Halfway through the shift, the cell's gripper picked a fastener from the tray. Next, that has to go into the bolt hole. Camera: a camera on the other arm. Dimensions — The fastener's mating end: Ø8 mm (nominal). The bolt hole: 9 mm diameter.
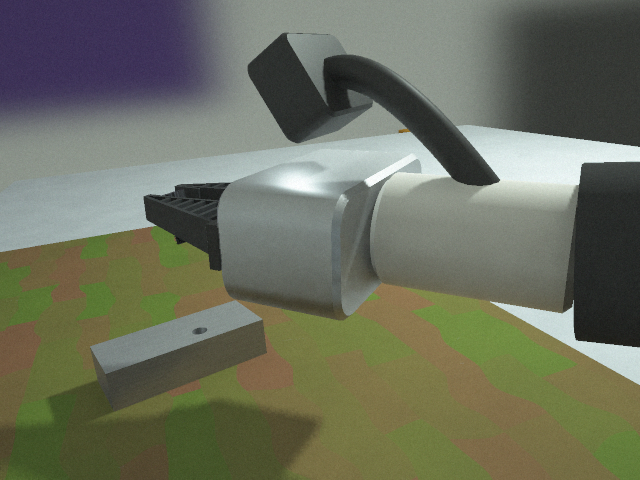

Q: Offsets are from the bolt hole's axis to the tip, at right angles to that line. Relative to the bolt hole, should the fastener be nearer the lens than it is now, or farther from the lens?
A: Farther

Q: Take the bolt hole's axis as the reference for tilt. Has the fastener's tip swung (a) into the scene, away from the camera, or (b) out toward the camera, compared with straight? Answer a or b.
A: b

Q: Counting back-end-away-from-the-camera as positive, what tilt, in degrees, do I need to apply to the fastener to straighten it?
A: -9.2 degrees

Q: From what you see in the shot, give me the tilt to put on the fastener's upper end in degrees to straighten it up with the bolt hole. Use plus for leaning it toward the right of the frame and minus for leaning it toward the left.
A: 10.4°

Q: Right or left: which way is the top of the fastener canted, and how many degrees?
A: Left, 10.4 degrees

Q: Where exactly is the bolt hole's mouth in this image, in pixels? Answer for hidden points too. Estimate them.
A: [199, 330]

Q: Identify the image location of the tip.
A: [183, 242]

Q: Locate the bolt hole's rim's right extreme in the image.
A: [207, 329]

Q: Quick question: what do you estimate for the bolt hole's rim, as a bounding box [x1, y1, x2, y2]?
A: [191, 327, 207, 334]

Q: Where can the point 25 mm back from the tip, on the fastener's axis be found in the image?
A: [167, 198]

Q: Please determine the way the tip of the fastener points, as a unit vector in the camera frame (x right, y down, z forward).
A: [0.29, 0.94, 0.19]

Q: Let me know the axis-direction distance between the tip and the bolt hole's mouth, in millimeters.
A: 56.1 mm

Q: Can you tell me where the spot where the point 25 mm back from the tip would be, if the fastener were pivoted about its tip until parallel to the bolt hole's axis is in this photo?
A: [176, 197]

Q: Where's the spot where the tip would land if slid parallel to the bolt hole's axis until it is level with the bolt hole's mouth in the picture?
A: [198, 333]
